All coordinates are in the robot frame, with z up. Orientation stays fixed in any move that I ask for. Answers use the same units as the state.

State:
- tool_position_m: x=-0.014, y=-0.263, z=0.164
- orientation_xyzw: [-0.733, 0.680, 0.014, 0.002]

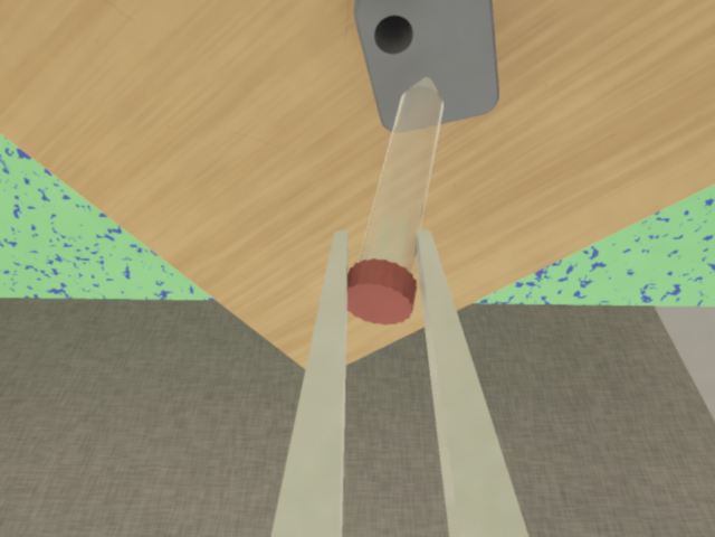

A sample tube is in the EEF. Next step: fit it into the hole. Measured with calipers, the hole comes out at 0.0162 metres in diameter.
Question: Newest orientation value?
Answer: [-0.733, 0.680, 0.014, 0.002]
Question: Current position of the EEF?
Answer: x=-0.014, y=-0.263, z=0.164
